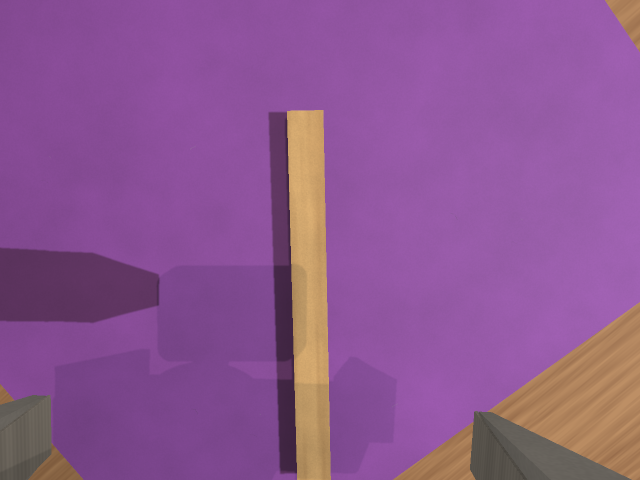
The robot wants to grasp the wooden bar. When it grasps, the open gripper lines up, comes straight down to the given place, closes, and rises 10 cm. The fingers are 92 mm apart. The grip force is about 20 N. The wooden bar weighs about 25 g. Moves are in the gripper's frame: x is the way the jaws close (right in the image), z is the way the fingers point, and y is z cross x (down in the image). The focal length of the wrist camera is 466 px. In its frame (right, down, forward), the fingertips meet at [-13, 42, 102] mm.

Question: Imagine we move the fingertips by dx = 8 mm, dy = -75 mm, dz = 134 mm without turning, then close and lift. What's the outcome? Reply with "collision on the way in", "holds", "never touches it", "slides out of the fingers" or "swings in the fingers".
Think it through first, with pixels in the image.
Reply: Open fingertips: [221, 142] and [408, 150]
Their height above the table: 6 mm
Way in: clear.
The fingers overlap it by 6 mm from their tips.
Width at the pads: 16 mm
Once gripped, the pads press on it head-on.
Weight: about 25 g
Center of mass: [310, 303], 78 mm horizontally from the middle of where it's gripped
The pads can hold that.
Answer: holds
